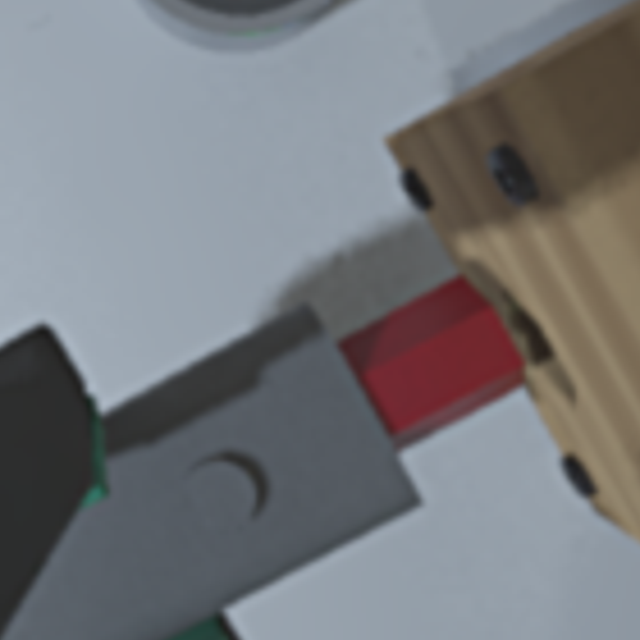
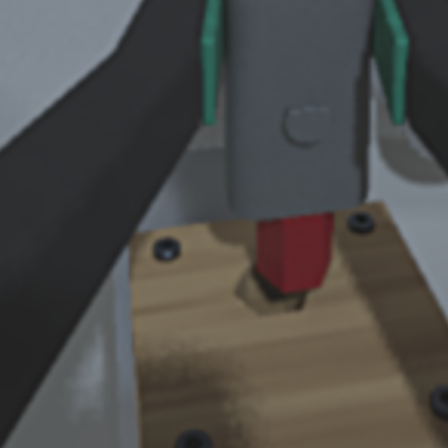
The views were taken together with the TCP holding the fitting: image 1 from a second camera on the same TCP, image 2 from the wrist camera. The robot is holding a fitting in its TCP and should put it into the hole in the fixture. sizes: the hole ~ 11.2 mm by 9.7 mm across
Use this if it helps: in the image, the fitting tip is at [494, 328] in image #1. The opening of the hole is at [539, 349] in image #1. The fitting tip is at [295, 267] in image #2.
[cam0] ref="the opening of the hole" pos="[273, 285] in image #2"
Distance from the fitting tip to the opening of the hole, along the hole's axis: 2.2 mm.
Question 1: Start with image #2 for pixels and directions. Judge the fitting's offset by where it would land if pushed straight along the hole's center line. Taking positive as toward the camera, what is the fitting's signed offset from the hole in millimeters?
-1 mm

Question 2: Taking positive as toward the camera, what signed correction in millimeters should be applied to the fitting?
+1 mm
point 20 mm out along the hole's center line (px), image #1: [325, 464]
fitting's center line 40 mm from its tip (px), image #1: [80, 552]
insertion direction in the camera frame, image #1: [0.86, -0.49, -0.12]
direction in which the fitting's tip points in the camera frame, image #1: [0.86, -0.49, -0.12]
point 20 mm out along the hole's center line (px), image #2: [273, 158]
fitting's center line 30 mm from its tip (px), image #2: [297, 71]
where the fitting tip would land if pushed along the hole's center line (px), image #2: [295, 280]
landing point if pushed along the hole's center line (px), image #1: [518, 315]

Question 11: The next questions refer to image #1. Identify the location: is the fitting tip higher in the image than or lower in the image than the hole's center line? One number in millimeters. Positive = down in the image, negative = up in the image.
-3
